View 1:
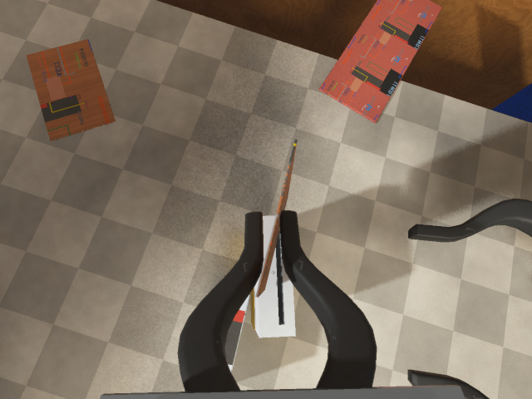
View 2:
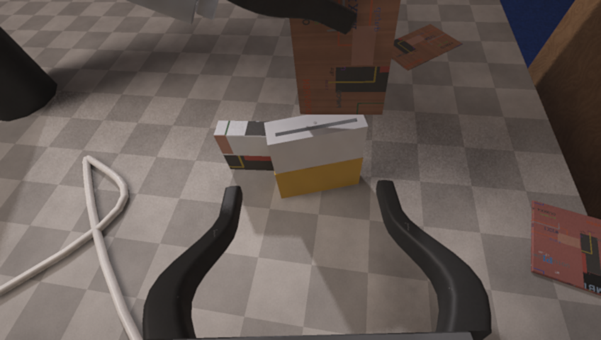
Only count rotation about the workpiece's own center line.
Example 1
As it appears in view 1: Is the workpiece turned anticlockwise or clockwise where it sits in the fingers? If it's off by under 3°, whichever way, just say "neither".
clockwise
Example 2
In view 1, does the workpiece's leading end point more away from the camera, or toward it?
away
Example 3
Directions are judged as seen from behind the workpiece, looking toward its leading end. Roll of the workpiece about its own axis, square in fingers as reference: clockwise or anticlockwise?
clockwise
